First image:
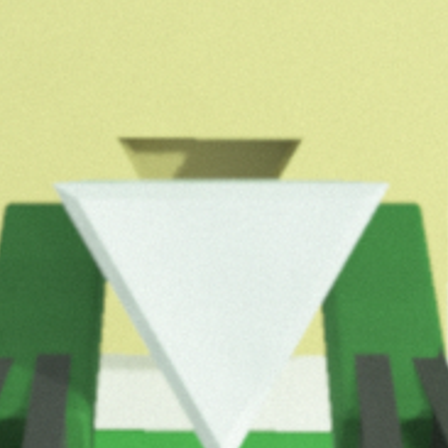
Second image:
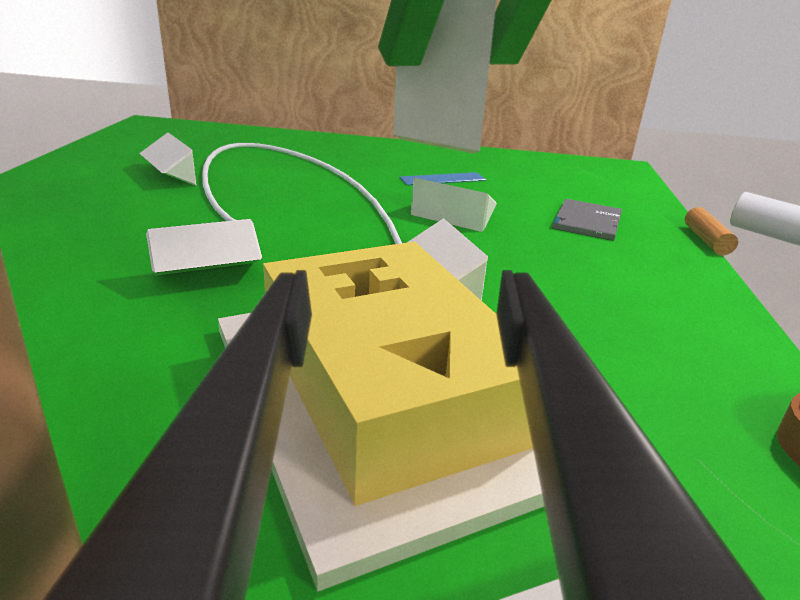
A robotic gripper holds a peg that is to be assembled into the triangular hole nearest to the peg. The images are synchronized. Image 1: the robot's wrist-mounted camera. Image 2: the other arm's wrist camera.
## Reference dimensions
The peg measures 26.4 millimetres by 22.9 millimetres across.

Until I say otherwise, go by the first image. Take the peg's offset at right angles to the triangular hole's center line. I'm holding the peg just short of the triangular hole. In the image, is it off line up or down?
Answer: down

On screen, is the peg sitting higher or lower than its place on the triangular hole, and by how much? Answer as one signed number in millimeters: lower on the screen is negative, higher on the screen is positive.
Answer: -1.6 mm

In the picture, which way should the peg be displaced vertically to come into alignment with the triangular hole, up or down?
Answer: Up

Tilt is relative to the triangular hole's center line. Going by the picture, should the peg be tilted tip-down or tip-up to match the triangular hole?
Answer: tip-up

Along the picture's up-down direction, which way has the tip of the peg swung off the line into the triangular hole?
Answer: Downward
